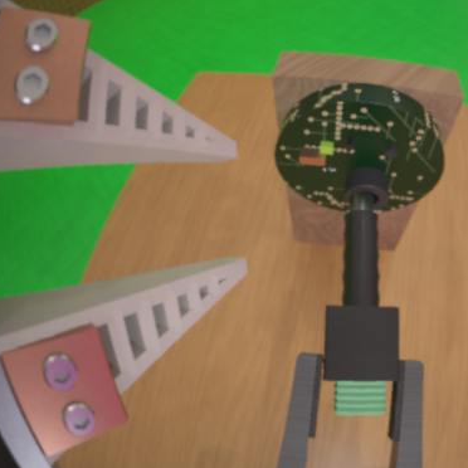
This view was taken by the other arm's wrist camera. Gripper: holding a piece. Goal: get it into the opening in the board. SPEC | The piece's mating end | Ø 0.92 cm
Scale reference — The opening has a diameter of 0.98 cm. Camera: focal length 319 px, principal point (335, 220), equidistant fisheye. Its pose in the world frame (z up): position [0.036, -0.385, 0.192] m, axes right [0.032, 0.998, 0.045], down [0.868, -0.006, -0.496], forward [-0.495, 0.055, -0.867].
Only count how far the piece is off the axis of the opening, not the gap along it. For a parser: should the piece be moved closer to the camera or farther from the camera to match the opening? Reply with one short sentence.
It should be moved farther from the camera.

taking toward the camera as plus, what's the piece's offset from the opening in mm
+4.7 mm

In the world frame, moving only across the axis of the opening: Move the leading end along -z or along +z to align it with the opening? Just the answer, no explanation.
-z

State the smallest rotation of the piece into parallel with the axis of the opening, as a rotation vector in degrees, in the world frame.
[-1, -4, -3]

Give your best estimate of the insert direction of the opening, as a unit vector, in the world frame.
[-0.99, 0.12, 0.00]

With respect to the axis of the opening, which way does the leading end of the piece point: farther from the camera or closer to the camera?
closer

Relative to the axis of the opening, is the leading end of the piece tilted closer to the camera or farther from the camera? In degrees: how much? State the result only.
closer, 5°

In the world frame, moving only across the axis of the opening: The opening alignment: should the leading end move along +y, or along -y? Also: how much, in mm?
+y, 2.5 mm

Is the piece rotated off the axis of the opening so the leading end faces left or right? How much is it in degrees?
left, 3°

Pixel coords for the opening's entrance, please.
(366, 199)

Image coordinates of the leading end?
(361, 198)

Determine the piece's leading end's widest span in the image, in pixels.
23 px

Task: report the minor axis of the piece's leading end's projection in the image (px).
11 px

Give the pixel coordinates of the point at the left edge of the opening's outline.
(354, 198)

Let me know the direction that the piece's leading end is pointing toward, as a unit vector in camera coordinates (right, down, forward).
[0.03, -0.90, 0.43]

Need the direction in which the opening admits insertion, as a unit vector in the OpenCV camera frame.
[0.09, -0.86, 0.50]

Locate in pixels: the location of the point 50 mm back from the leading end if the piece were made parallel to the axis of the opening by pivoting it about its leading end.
(352, 330)

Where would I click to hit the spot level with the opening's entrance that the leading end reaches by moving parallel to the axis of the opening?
(361, 192)

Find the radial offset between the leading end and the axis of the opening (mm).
5.1 mm
